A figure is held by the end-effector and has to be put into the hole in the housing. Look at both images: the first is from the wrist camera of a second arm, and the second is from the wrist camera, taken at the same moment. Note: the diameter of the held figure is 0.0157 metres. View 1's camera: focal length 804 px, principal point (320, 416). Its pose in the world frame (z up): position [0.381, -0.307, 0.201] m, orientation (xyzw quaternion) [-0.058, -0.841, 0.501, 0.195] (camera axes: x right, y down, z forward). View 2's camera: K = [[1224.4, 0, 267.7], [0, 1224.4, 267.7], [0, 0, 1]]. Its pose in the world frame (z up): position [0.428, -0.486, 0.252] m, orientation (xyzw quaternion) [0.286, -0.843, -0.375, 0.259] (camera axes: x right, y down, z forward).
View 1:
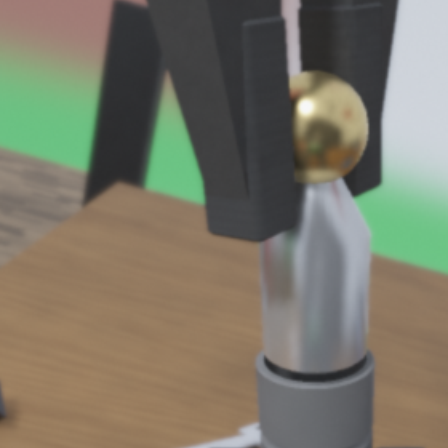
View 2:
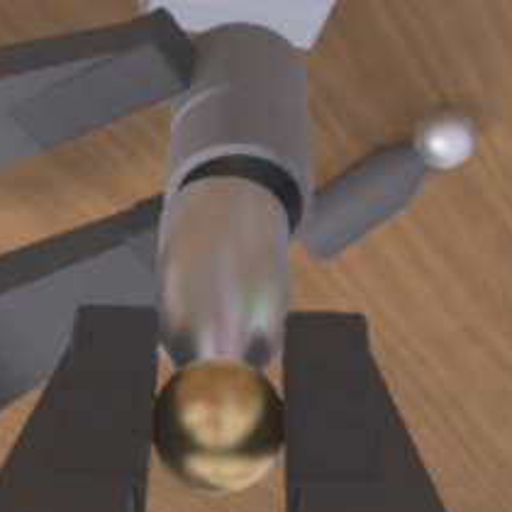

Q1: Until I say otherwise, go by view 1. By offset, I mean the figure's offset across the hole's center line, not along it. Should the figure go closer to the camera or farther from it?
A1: Farther

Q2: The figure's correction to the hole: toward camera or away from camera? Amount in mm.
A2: Away from camera, 2.0 mm.
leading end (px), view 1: (315, 350)
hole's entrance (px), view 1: (315, 357)
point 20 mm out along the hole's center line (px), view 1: (313, 232)
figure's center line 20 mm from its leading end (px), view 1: (314, 221)
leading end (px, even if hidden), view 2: (224, 224)
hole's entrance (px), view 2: (238, 206)
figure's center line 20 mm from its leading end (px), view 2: (221, 339)
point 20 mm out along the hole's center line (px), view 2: (236, 317)
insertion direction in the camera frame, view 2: [-0.01, -0.66, 0.75]
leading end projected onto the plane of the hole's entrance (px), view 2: (224, 212)
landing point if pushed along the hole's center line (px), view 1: (315, 363)

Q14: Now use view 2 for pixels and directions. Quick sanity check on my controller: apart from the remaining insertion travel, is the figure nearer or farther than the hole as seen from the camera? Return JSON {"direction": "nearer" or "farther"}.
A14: {"direction": "farther"}

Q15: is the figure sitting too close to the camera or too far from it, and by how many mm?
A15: too far from the camera, 1.1 mm
